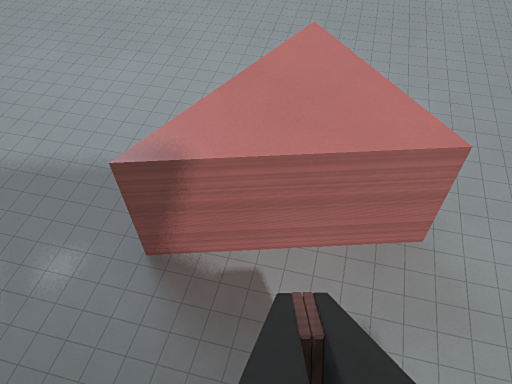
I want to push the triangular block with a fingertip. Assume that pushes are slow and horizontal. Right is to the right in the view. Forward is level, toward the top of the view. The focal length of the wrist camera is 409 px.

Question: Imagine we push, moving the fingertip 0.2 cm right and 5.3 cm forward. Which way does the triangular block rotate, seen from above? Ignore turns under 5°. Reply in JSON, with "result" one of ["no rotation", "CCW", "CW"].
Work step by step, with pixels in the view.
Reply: The push goes from (301, 315) to (296, 158).
In the view, it goes mostly up.
The center of mass is at (296, 153). Projected to the push's height, it's at (297, 149).
The push's line passes through the center of mass.
Pushing up, through the center of mass, slides it with almost no turn.
Answer: {"result": "no rotation"}
